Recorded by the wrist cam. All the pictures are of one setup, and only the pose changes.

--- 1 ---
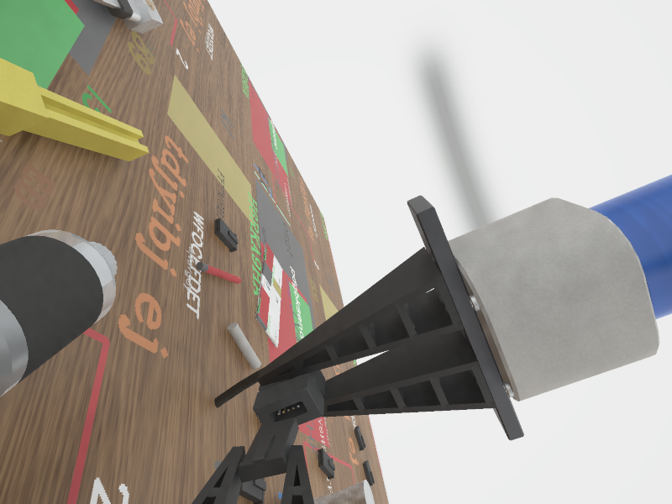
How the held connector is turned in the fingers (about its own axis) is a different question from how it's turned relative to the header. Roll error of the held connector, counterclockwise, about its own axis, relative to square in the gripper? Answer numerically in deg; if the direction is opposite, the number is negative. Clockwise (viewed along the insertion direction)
16

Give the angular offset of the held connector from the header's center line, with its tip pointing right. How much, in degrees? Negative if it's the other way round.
7

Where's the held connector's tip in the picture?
(279, 426)

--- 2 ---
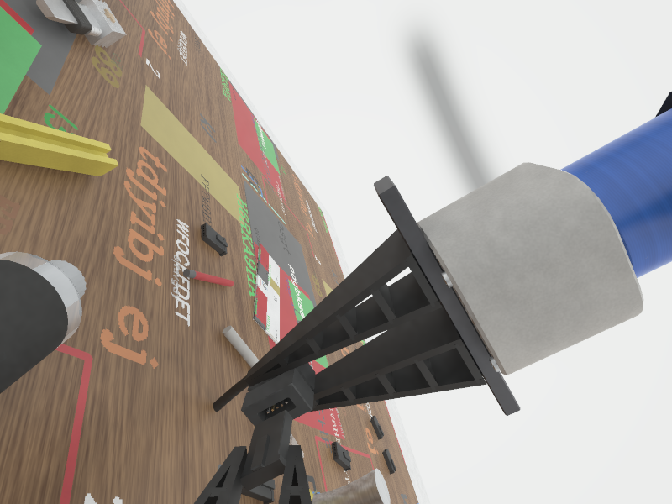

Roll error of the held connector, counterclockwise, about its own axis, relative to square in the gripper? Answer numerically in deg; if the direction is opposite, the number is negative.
30

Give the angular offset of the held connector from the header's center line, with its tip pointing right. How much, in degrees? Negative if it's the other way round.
0

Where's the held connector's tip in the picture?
(273, 421)

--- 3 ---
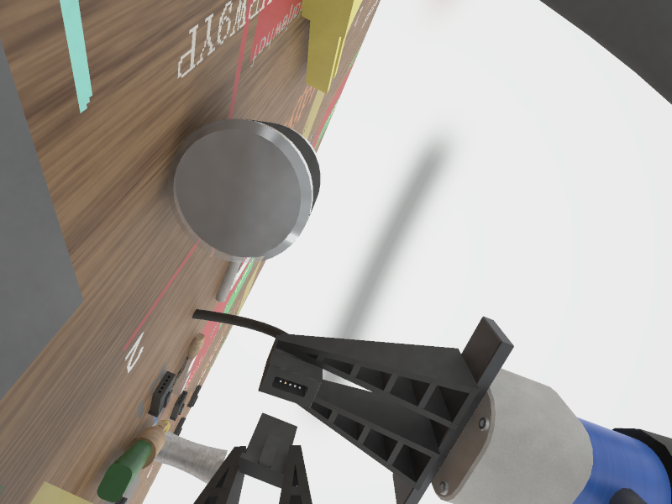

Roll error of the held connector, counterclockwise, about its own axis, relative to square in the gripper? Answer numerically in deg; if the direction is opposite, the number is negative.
-22

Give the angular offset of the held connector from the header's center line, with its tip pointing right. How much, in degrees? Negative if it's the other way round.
6

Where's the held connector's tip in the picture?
(278, 424)

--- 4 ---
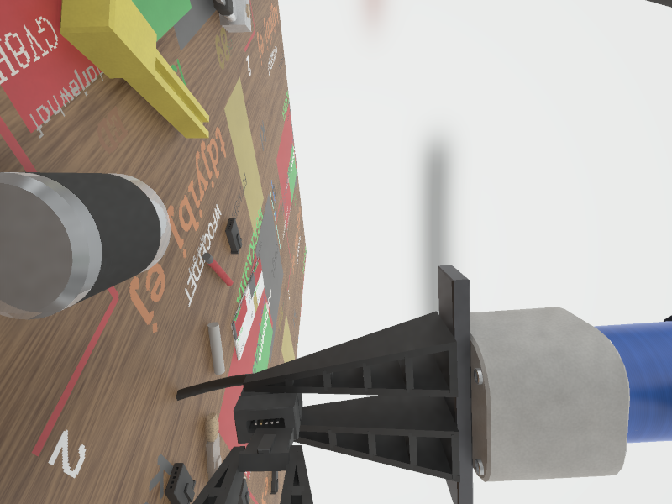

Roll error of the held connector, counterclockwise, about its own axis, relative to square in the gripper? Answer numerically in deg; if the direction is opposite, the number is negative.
0

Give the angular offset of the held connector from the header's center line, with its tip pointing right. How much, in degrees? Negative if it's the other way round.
4

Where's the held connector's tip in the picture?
(274, 434)

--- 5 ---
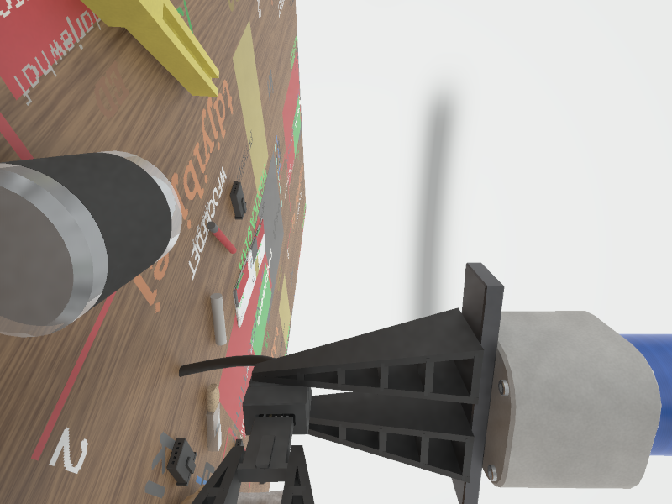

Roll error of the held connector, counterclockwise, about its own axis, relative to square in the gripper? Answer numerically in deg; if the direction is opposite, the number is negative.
0

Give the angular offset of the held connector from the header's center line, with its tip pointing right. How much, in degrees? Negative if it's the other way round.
0

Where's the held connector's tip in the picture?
(274, 421)

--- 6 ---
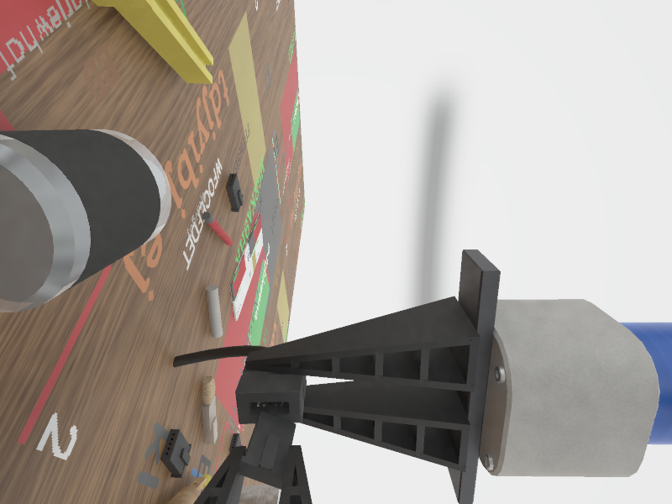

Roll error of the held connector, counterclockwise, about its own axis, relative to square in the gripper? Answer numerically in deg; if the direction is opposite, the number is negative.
-24

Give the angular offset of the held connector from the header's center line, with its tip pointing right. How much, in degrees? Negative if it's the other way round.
3

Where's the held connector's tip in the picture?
(276, 421)
